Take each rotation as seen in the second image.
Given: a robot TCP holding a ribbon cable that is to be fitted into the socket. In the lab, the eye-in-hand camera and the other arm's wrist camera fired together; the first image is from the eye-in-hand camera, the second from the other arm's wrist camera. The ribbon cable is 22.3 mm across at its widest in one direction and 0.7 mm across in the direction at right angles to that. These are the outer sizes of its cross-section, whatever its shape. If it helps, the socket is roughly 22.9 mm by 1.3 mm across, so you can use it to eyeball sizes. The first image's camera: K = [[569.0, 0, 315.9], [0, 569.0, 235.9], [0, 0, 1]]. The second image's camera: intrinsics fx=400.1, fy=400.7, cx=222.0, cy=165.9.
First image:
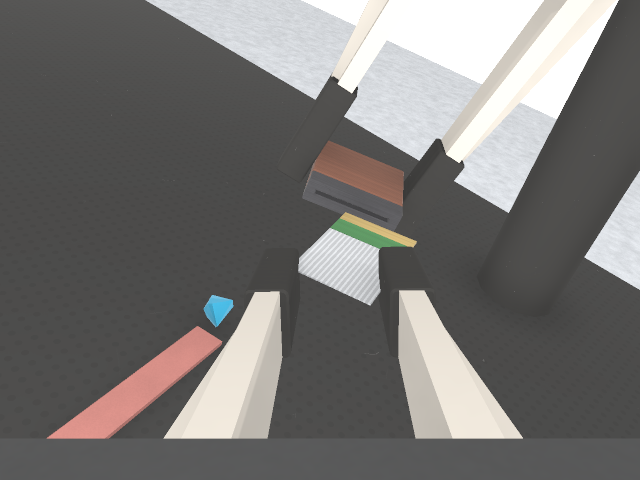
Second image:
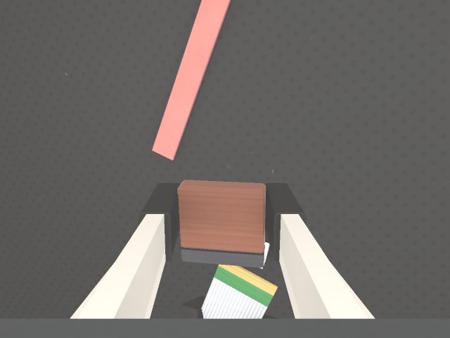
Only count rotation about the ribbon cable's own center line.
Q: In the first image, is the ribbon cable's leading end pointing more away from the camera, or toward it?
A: away
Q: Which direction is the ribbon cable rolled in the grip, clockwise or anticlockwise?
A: anticlockwise
